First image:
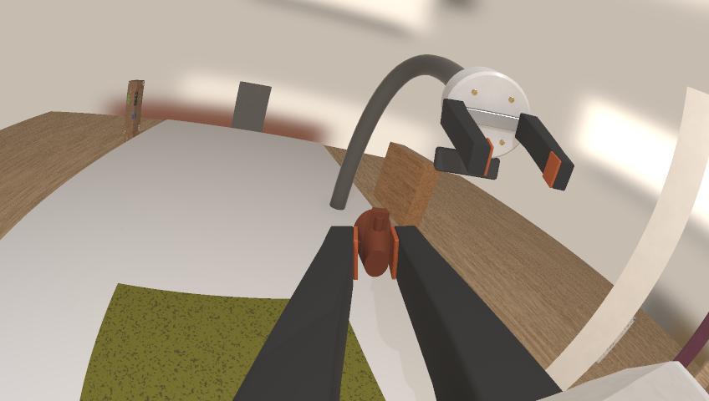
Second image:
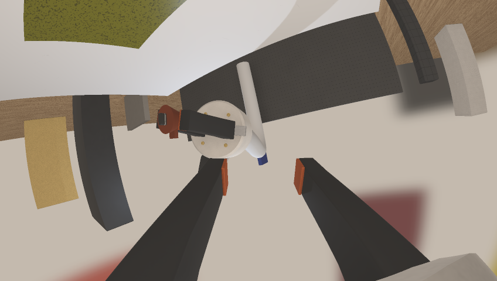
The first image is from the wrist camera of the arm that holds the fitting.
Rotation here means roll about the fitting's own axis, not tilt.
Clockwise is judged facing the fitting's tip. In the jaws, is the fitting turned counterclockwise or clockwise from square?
Counterclockwise
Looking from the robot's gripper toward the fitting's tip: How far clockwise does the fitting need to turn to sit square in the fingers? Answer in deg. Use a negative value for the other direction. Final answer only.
-7
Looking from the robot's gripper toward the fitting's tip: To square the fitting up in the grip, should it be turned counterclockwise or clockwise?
Counterclockwise
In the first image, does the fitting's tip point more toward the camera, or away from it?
Away
